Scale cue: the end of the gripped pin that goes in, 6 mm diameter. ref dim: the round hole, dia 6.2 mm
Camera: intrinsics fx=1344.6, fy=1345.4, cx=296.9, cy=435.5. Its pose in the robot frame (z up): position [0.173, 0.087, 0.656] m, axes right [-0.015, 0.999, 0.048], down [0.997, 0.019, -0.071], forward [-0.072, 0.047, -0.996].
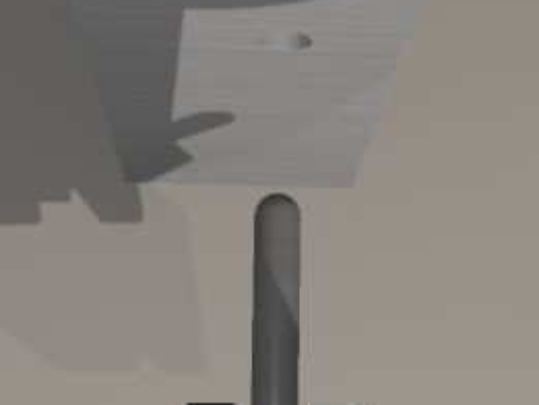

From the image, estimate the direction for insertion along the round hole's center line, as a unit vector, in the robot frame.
[-1.00, 0.00, 0.00]

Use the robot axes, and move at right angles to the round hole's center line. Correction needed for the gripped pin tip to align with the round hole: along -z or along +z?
+z

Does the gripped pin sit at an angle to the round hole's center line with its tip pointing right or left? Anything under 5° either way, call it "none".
none

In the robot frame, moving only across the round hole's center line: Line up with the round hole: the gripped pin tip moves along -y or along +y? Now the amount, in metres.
-y, 0.0001 m

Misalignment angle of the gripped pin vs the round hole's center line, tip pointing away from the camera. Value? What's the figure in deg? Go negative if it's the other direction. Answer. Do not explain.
0

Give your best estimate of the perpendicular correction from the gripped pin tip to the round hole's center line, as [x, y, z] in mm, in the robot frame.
[0.0, -0.1, 19.2]

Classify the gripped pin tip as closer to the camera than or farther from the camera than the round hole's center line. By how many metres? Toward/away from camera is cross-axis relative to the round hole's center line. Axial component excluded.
farther, 0.0192 m

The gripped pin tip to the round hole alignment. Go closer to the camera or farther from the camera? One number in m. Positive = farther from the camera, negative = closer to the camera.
-0.0192
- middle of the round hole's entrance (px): (284, 41)
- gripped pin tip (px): (278, 194)
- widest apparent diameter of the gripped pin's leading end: 21 px
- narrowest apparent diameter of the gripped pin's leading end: 5 px
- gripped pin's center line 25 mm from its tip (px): (274, 388)
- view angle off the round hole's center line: 70°
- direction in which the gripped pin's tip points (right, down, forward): [0.02, -1.00, 0.07]
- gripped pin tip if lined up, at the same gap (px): (282, 151)
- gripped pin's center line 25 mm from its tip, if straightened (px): (274, 388)
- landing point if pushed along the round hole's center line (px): (279, 95)
